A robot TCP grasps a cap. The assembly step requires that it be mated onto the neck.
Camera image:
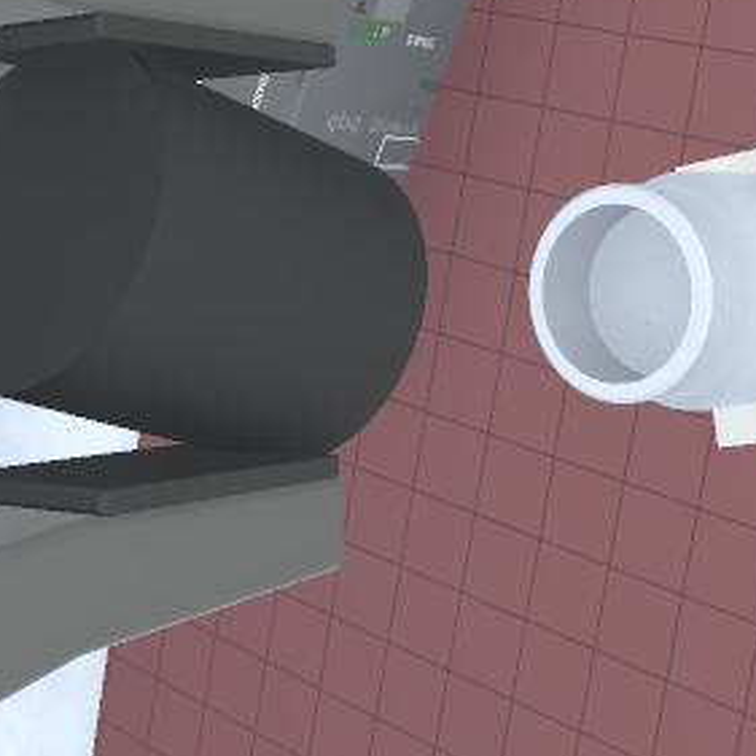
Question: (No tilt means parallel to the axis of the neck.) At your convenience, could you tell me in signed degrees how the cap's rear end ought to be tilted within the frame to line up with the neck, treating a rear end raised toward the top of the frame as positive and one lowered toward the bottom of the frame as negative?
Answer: -16°
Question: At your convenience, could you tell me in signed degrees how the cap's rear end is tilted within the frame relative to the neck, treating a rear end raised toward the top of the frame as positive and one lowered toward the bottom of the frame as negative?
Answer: +16°
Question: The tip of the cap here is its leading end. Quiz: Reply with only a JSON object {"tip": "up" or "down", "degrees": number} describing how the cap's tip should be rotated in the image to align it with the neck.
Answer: {"tip": "up", "degrees": 16}
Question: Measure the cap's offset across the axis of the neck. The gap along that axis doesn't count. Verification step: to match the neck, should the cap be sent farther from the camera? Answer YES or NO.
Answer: NO
